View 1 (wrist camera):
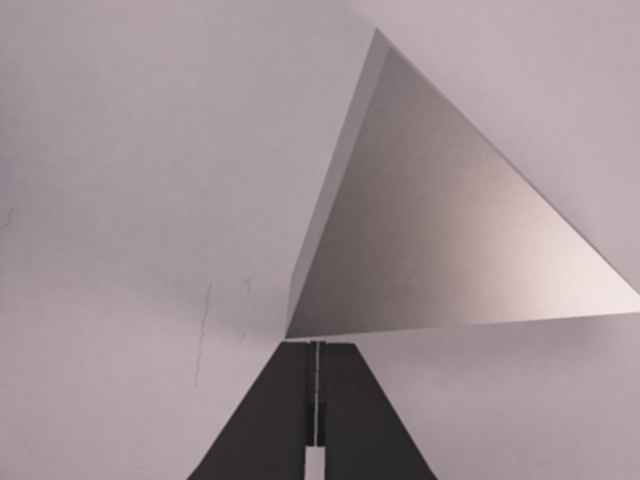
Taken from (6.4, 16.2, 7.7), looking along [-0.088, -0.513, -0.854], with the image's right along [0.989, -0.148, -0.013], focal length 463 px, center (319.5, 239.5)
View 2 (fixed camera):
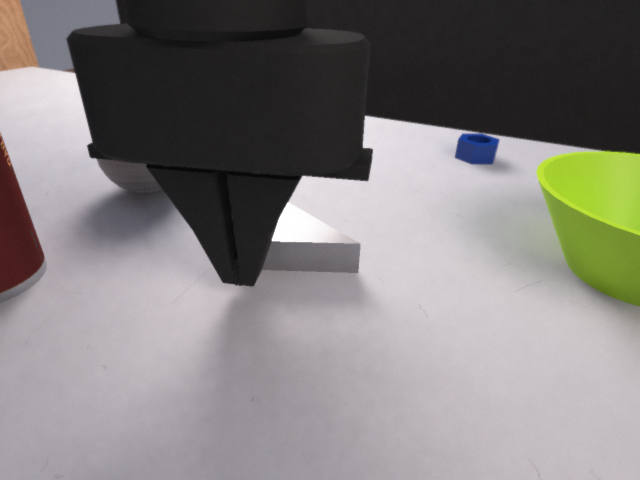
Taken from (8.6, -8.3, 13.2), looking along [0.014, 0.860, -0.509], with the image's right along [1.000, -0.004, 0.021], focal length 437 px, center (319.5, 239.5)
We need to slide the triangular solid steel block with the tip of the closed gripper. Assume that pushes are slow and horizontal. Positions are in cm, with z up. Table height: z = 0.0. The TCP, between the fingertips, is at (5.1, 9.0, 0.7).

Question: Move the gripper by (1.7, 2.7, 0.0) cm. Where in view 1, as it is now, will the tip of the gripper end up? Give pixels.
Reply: (391, 245)

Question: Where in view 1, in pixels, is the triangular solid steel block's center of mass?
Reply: (432, 223)

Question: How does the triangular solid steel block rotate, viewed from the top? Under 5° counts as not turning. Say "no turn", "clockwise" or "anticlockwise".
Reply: clockwise
